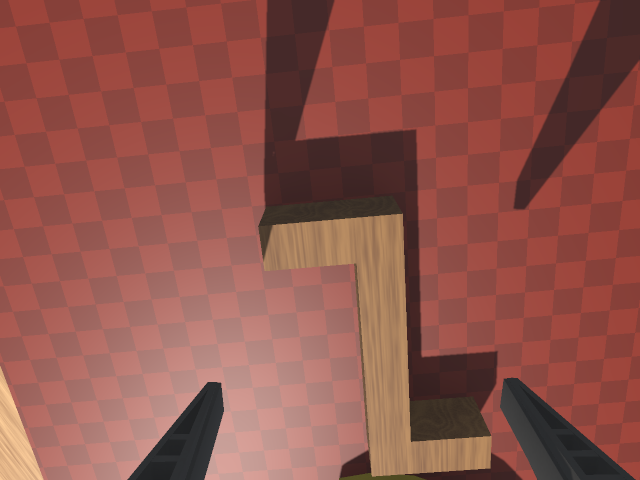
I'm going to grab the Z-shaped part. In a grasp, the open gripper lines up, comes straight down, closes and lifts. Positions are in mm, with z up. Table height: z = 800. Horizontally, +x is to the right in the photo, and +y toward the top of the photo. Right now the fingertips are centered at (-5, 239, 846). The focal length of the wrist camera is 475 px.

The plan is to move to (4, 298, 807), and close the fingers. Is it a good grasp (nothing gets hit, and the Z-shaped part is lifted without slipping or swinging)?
No

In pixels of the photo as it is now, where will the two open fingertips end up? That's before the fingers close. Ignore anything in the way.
(260, 164) and (508, 160)
